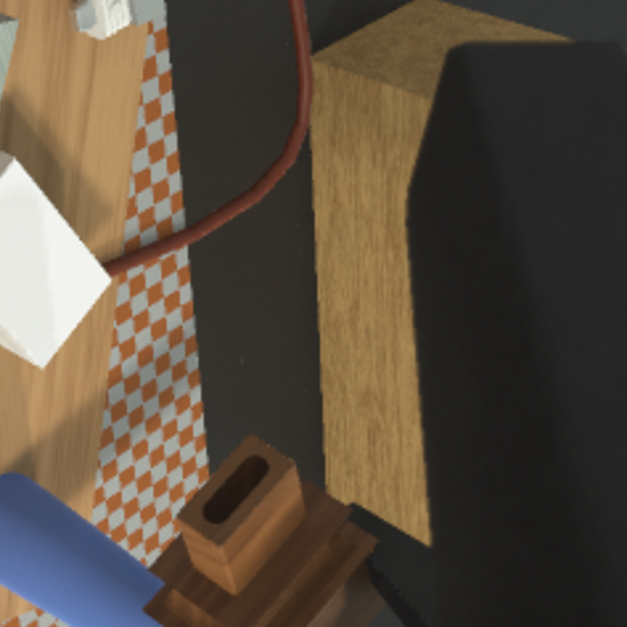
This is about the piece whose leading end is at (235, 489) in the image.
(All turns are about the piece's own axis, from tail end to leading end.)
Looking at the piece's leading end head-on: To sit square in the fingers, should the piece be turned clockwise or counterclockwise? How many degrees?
16° clockwise

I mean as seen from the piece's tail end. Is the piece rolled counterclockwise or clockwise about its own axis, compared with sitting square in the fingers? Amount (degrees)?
16° clockwise
